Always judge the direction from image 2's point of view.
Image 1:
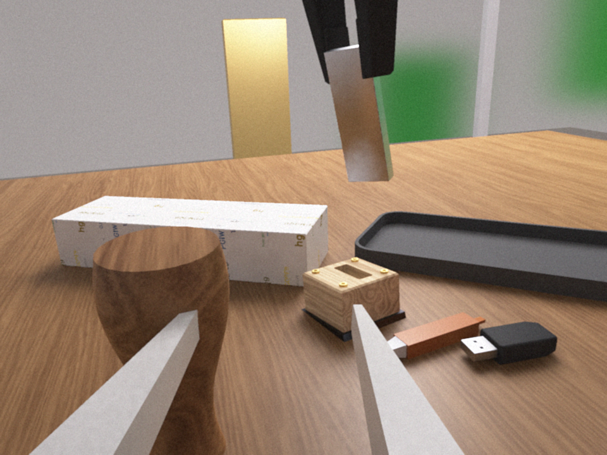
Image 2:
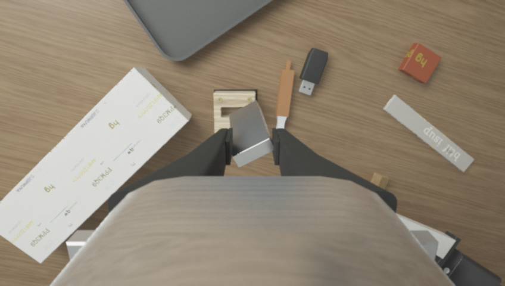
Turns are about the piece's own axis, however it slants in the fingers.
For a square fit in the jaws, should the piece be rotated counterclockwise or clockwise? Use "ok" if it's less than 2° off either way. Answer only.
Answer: clockwise
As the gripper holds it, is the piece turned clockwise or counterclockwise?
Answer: counterclockwise
